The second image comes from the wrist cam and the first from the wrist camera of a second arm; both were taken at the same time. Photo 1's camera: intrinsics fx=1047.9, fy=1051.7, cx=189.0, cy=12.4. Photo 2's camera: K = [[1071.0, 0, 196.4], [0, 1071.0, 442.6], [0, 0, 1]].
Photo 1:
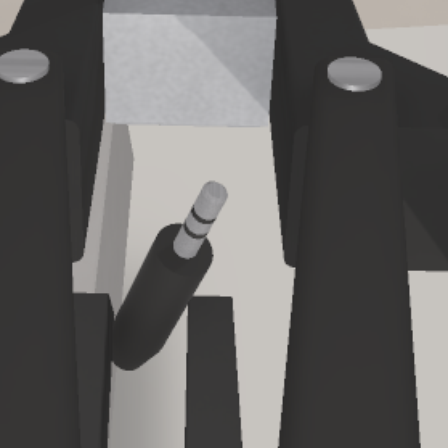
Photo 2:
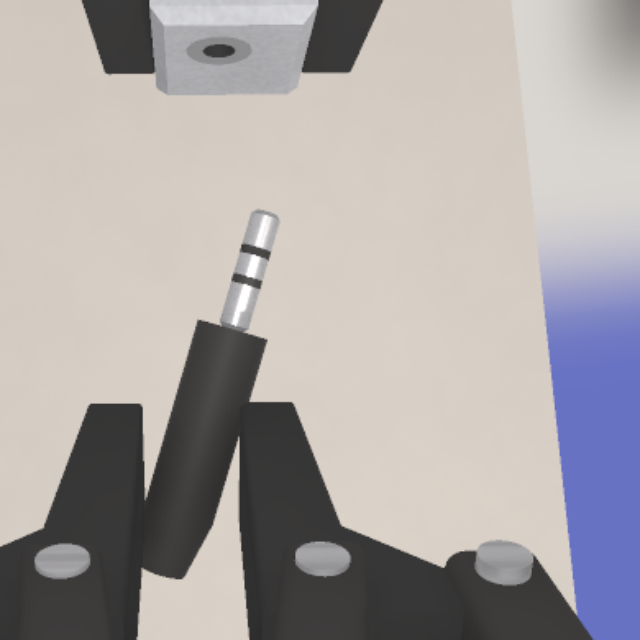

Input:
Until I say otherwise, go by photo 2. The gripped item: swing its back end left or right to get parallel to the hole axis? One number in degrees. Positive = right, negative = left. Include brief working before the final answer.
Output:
Tip at (266, 212)
30 mm back along its center line: (194, 460)
If it were straight, that would be at (270, 472)
The difference has a component of 75.8 px left
At about 8.61 px/mm, that's 75.8 / 8.61 = 8.8 mm
Its back end leans asin(8.8 / 30) = 17° that way, so its tip points right
So: +17

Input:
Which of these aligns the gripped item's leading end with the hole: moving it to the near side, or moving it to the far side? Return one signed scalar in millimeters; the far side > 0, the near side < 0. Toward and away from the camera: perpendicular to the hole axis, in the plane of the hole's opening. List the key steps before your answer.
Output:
Photo 2: tip at (266, 212), hole at (219, 50)
Photo 1: tip at (216, 190), hole at (176, 89)
Let g be the gap along the axis, d the offset away from photo 2's camera, and s the offset to the right in photo 2
s ≈ 5.3 mm
In photo 2 it looks 17.7 mm out along the axis: 0.92 g + 0.4 d - 0.01 s = 17.7
In photo 1 it looks 12.9 mm out along the axis: 0.79 g - 0.61 d + 0.04 s = 12.9
Solving: g = 18.1 mm, d = 2.7 mm
So: -2.7

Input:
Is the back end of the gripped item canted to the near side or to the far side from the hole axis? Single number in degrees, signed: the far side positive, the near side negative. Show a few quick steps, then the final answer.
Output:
If it were straight, the gripped item would be seen about 75° from end-on
It's seen about 83° from end-on
Its back end leans 83 - 75 = 8° to the far side, so its tip points to the near side
So: +8
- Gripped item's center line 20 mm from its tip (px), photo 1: (171, 272)
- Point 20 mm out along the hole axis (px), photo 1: (174, 212)
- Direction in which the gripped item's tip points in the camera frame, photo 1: [0.30, -0.70, -0.65]
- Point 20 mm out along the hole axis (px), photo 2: (220, 223)
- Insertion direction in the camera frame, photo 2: [-0.01, -1.00, 0.06]
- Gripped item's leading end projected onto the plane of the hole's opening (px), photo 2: (265, 59)
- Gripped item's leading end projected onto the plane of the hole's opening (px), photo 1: (221, 78)
